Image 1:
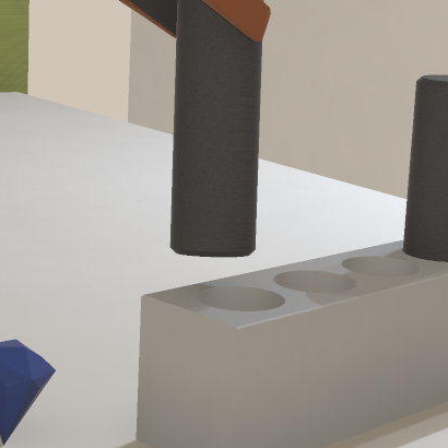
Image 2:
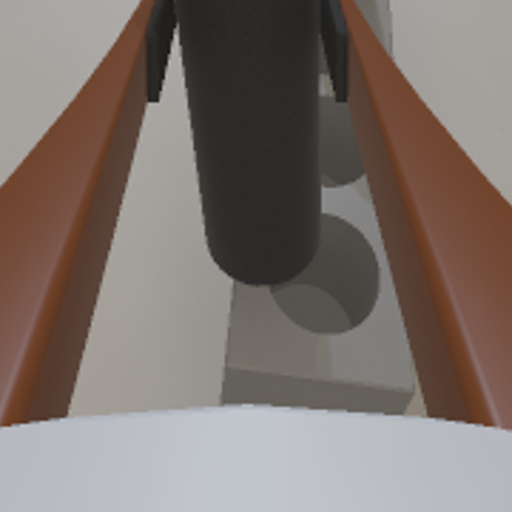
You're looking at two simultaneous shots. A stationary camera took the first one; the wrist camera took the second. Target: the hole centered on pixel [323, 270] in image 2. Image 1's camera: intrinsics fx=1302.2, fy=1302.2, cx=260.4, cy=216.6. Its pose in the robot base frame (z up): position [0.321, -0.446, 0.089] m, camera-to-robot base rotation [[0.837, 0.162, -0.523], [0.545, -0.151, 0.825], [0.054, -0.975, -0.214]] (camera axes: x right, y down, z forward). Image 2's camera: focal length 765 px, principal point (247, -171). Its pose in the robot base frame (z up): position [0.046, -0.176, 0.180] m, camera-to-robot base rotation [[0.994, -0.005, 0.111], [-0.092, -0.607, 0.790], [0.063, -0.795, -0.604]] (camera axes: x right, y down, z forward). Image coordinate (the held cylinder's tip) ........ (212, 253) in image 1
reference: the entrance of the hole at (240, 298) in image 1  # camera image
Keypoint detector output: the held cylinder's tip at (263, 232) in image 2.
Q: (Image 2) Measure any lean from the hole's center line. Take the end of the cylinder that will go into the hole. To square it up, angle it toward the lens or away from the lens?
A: Away from the lens
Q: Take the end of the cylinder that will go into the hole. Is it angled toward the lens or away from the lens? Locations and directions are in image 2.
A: Toward the lens
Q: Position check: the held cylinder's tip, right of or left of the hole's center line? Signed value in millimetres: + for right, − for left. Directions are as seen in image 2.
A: -17.1
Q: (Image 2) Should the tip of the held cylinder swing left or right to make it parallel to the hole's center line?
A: Left
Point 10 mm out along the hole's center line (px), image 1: (242, 270)
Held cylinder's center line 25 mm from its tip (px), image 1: (214, 182)
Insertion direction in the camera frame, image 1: [-0.05, 0.98, 0.21]
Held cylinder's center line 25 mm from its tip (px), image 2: (259, 171)
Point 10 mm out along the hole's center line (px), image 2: (327, 252)
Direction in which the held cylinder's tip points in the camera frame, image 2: [0.05, 0.86, 0.51]
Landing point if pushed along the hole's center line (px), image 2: (260, 252)
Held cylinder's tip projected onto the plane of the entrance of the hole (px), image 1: (211, 286)
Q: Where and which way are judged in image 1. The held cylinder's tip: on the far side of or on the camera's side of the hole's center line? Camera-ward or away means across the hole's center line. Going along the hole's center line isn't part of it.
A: Far side
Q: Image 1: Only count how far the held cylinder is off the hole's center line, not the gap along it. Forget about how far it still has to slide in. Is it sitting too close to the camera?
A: No
